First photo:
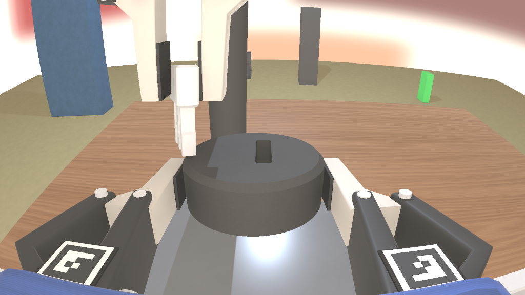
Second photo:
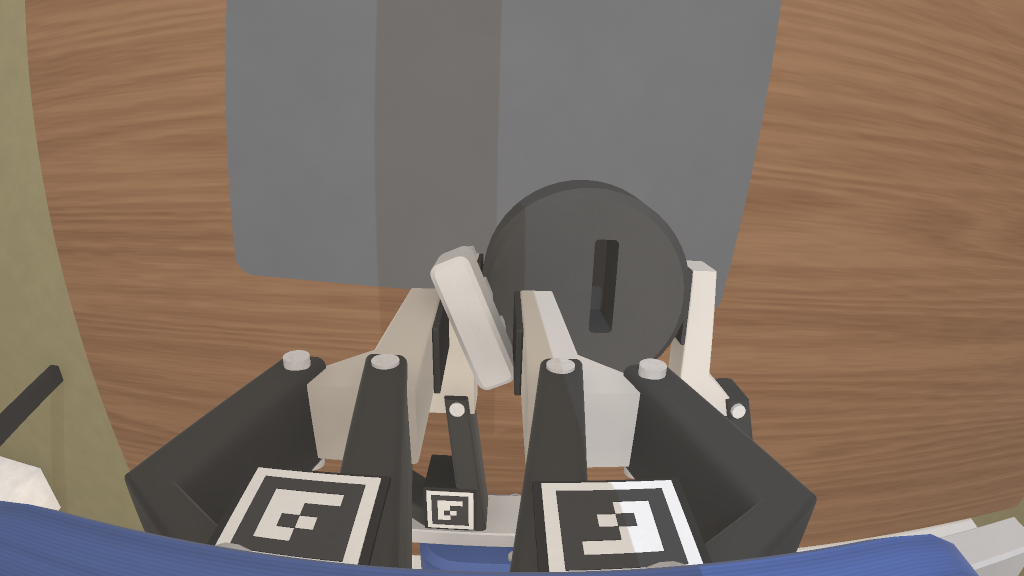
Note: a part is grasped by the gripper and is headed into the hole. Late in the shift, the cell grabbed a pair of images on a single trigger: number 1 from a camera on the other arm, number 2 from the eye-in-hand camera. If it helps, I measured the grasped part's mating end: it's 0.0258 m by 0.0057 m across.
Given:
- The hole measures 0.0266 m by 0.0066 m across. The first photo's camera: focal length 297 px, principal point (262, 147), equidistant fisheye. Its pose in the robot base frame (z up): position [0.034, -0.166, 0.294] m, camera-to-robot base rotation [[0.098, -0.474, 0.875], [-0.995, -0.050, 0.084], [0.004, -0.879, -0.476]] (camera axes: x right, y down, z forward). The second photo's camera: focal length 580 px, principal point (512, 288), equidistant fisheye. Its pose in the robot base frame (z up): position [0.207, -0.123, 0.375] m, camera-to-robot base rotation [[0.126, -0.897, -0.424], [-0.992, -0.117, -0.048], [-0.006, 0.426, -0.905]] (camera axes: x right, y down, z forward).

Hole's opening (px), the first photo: (263, 150)
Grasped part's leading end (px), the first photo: (185, 148)
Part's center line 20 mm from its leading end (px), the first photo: (183, 101)
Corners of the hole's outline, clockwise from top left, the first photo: (256, 140), (270, 140), (272, 163), (255, 163)
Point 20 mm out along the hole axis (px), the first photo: (263, 104)
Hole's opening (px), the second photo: (603, 287)
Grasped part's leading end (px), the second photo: (479, 288)
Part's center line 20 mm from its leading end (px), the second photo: (476, 307)
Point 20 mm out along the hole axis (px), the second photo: (615, 312)
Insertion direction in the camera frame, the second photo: [0.01, -0.30, 0.95]
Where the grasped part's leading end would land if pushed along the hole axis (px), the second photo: (480, 287)
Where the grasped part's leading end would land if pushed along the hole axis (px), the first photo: (185, 151)

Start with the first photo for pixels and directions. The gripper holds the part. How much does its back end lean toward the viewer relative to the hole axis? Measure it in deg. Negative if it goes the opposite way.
-4

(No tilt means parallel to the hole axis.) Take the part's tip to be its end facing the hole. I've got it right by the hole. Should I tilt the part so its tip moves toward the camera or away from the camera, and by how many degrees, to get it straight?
Tip away from the camera, 4°

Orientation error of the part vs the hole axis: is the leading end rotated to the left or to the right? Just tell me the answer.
Left

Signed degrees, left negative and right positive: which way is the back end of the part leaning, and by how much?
+2°

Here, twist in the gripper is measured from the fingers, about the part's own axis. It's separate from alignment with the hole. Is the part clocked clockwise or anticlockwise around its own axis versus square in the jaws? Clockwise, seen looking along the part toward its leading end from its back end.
Anticlockwise

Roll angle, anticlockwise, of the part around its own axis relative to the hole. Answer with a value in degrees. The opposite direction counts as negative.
23

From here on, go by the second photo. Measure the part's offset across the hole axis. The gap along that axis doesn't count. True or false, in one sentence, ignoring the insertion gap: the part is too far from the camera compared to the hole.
False, it is not too far from the camera.

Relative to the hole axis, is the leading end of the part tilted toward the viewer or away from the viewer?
Away

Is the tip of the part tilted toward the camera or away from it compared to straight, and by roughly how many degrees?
Away from the camera, 4°
